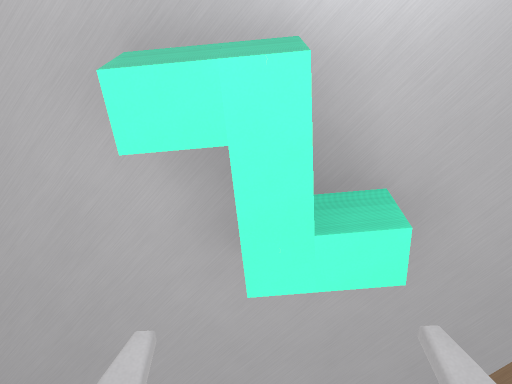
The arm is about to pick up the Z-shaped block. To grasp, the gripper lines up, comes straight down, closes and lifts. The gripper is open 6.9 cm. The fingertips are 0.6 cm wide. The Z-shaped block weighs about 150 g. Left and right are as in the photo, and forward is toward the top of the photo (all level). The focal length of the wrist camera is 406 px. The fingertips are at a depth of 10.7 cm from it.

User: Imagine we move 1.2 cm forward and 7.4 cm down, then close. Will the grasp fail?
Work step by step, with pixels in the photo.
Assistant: Open fingertips: (186, 173) and (355, 171)
Their height above the table: 1.3 cm
Way in: clear.
The fingers overlap it by 2.0 cm from their tips.
Width at the pads: 2.8 cm
Once gripped, the pads press on it about 5° from head-on.
Weight: about 150 g
Center of mass: (271, 174), 0.1 cm horizontally from the middle of where it's gripped
The pads can hold that.
Answer: No

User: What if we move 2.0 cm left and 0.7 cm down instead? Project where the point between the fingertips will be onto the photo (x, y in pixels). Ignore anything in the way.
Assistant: (213, 315)

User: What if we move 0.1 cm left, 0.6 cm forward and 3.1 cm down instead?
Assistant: (276, 246)

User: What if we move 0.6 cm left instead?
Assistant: (265, 334)

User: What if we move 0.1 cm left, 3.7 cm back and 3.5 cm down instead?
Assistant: (273, 331)

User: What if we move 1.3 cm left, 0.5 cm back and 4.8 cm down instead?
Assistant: (241, 243)

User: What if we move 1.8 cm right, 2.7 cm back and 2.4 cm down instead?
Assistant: (330, 333)

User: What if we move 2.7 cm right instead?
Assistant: (389, 331)
